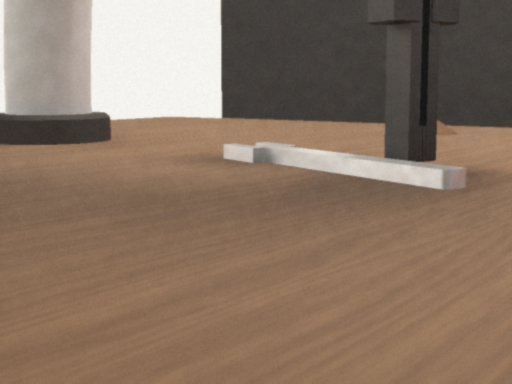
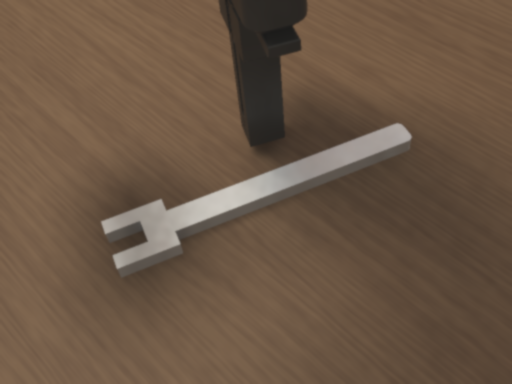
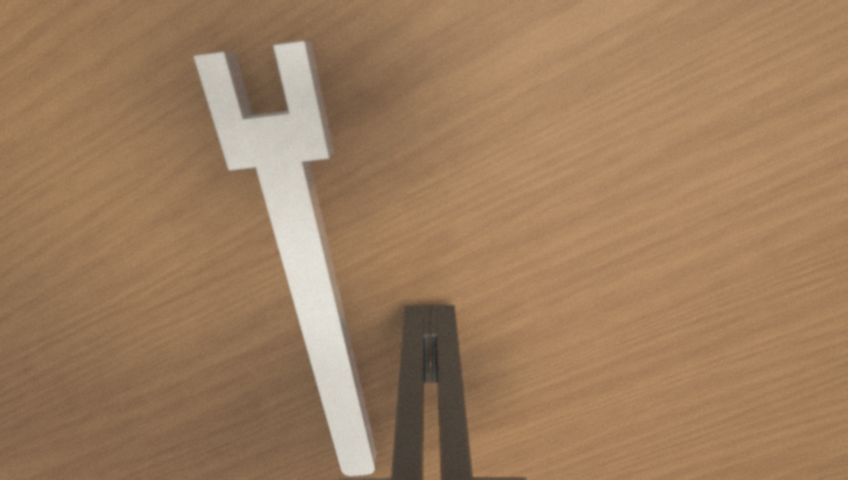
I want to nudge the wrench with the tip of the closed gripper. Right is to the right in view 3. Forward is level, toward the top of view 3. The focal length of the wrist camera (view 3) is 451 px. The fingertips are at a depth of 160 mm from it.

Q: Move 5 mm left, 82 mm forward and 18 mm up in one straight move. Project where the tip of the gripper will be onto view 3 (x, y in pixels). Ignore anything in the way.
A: (413, 91)

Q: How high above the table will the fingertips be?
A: 22 mm

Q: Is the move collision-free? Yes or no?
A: Yes
